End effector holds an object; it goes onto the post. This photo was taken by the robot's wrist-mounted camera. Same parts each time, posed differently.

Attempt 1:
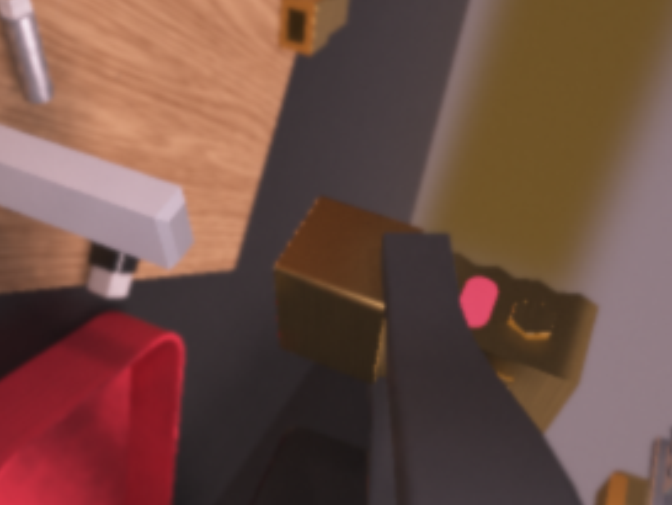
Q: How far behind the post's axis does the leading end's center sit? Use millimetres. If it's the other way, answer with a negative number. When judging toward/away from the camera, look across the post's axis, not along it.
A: 0.0
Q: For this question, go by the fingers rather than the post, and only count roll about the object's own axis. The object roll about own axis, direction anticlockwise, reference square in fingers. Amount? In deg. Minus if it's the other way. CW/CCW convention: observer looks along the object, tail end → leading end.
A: 0
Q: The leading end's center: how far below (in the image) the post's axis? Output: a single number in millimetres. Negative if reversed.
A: 0.0
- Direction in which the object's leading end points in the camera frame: [-0.91, -0.34, 0.24]

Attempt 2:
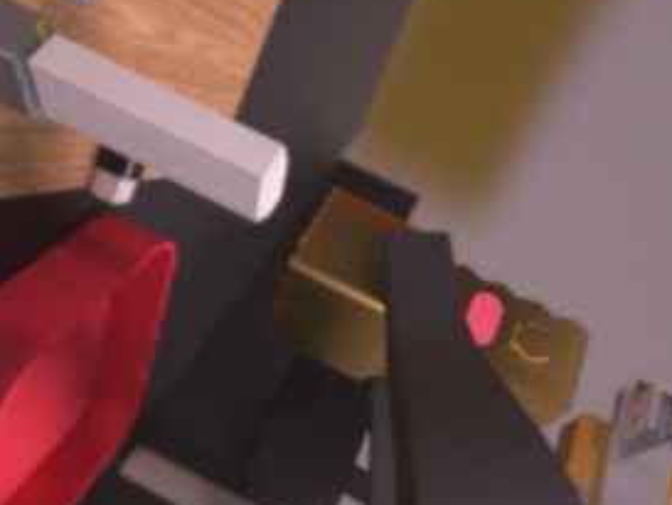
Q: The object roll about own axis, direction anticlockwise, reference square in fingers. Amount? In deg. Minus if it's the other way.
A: 0
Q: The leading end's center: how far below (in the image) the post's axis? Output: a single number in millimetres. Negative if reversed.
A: 12.4
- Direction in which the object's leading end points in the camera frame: [-0.89, -0.46, 0.06]

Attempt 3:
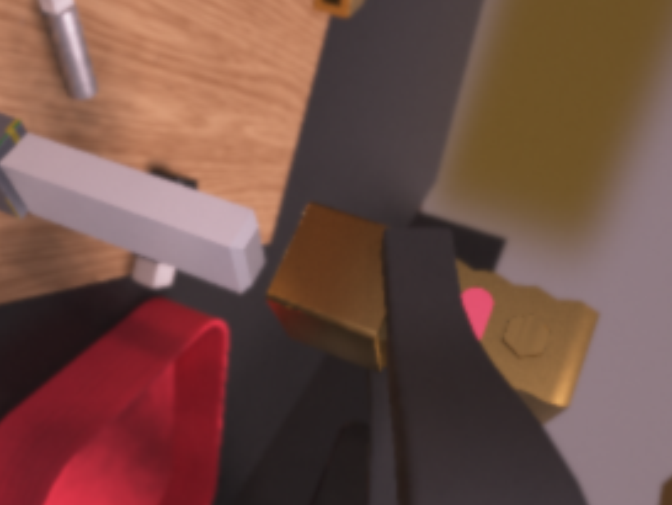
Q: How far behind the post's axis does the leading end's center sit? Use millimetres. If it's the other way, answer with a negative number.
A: 1.7
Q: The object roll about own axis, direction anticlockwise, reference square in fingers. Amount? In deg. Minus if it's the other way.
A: 19
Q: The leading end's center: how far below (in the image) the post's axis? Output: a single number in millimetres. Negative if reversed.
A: 0.4
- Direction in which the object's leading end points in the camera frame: [-0.91, -0.34, 0.24]

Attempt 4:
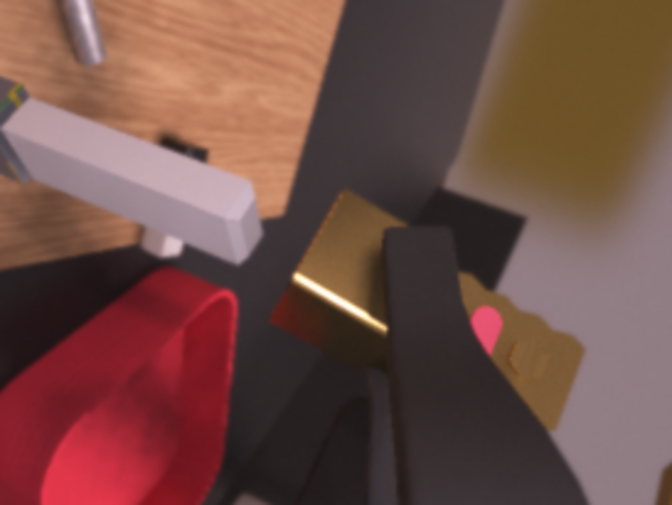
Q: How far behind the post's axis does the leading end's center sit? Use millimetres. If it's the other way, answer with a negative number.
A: -2.9
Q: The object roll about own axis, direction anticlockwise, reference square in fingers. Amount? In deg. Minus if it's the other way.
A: 12
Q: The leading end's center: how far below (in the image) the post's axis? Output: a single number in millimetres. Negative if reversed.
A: 2.0
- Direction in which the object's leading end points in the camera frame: [-0.87, -0.50, -0.06]

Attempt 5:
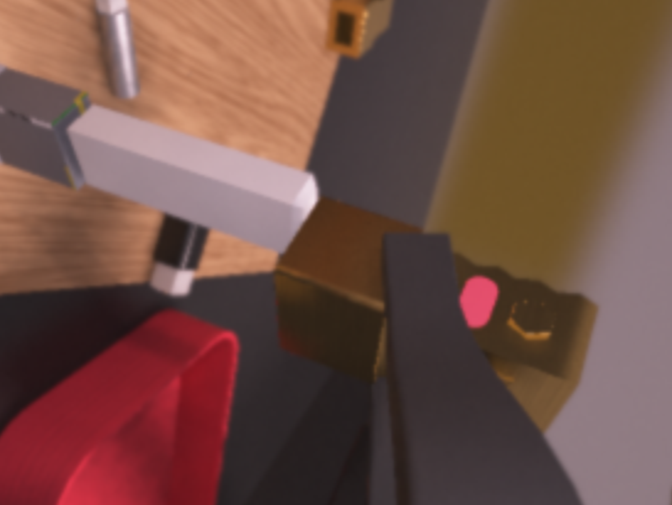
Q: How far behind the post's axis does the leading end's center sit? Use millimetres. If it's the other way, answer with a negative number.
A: -8.8
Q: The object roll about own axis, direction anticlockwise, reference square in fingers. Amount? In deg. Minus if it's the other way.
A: 0
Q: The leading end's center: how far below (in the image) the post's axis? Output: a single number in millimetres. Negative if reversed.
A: 12.2
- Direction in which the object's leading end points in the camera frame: [-0.91, -0.34, 0.24]

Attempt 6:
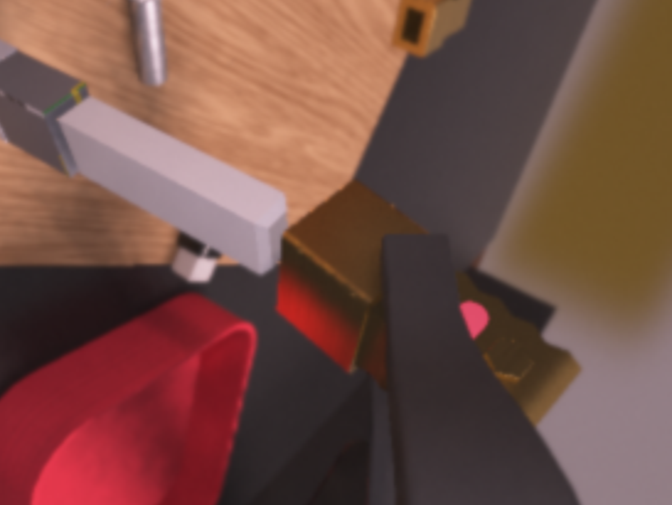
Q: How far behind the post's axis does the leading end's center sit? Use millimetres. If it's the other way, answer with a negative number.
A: 1.4
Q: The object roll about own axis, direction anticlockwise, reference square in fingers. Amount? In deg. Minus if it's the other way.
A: 0
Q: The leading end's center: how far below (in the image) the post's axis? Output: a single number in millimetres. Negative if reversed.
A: -2.0
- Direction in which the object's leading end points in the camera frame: [-0.72, -0.62, 0.31]

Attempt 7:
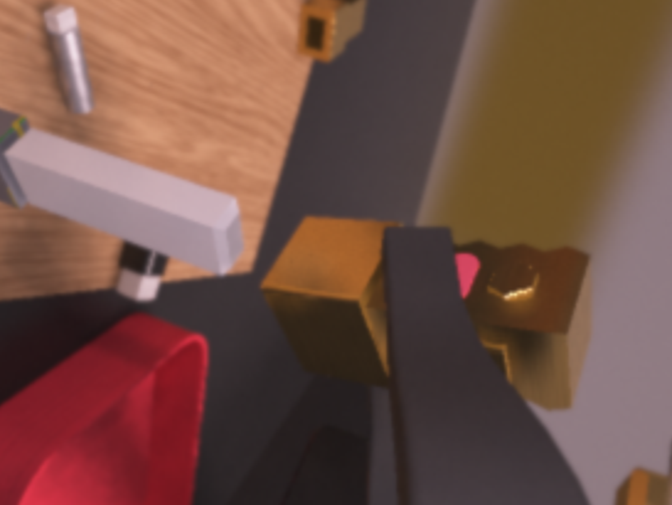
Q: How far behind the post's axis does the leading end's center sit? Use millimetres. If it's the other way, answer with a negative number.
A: -4.3
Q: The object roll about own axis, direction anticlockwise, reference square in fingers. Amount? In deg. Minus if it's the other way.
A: 0
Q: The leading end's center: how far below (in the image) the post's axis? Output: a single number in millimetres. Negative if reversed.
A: 6.6
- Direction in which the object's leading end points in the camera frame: [-0.85, -0.13, 0.51]

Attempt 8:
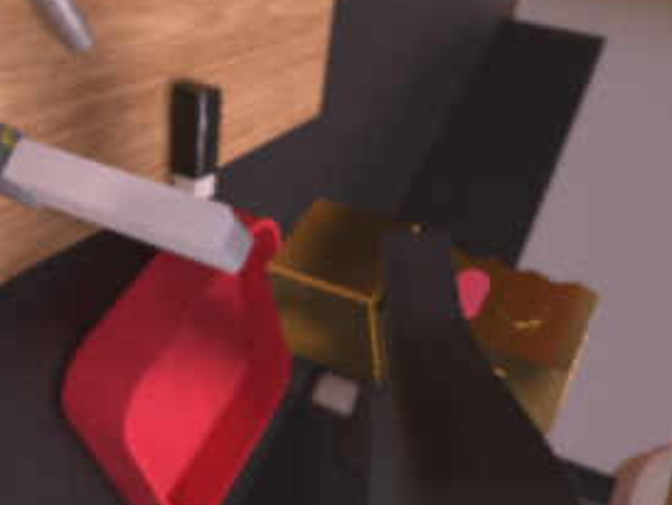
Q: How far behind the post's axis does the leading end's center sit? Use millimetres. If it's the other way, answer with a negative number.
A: -0.6
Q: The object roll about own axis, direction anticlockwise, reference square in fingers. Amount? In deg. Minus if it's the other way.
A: 0
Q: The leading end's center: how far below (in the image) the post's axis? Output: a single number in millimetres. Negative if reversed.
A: 2.4
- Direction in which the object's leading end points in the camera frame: [-0.87, -0.31, 0.39]
